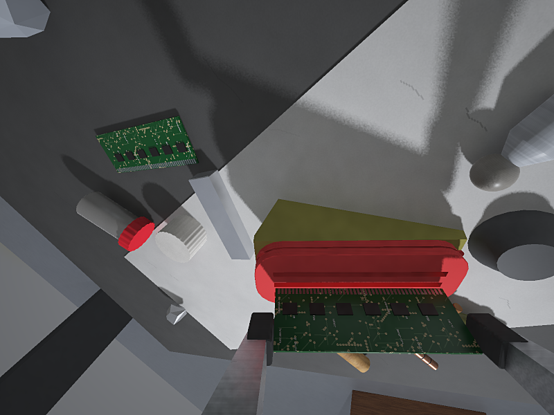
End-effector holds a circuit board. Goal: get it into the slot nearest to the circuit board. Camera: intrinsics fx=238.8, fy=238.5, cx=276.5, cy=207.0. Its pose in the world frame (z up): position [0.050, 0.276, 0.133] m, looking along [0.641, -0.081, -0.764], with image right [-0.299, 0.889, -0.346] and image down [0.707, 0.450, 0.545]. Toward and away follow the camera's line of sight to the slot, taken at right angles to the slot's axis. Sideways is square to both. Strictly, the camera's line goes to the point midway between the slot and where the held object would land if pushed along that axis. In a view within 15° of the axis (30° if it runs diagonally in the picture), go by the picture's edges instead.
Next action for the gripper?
It's lined up and straight, so slide it straight in.
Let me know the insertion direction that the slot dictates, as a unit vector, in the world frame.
[0.11, -0.30, -0.95]
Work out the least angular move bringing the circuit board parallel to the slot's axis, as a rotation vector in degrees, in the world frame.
[0, 0, 0]
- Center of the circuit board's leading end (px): [357, 288]
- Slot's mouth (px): [356, 284]
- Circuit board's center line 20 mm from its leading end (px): [367, 323]
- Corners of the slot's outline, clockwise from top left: [274, 282], [442, 282], [439, 287], [274, 287]
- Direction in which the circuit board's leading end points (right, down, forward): [0.03, -0.57, 0.82]
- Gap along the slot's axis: 2.8 mm
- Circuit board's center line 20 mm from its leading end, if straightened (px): [367, 323]
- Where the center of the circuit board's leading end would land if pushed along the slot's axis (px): [356, 284]
